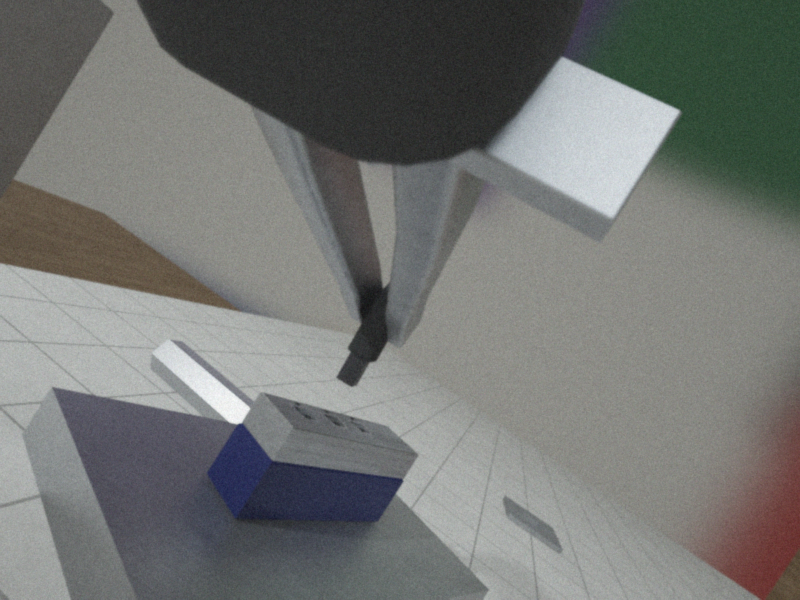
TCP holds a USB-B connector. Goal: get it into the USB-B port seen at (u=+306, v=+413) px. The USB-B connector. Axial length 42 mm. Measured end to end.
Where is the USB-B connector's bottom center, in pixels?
x=346, y=382
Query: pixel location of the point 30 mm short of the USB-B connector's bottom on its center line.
x=384, y=316
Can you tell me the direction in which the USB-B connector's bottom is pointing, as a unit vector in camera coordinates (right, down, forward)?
[-0.50, 0.87, 0.05]
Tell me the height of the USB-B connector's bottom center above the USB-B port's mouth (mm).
17.0 mm
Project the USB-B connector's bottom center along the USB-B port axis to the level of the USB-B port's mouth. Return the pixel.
x=323, y=418
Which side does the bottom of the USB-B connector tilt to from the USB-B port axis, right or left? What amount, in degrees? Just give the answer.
right, 2.8°
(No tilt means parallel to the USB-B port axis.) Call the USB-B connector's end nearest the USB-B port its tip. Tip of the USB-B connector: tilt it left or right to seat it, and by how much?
Left by 2.8°
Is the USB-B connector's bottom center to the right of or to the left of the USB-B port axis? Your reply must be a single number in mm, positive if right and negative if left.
+6.6
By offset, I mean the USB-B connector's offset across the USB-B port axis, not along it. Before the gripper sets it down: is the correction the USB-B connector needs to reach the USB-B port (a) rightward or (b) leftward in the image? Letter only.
b
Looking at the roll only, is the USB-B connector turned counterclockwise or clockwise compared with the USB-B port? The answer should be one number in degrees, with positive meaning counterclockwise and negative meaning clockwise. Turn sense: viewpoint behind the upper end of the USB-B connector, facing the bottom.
+26.7
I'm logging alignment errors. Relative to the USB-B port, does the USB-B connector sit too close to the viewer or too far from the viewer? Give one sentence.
It sits too far from the viewer.
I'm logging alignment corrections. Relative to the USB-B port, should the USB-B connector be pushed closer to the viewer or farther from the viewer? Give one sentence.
It should be pushed closer to the viewer.
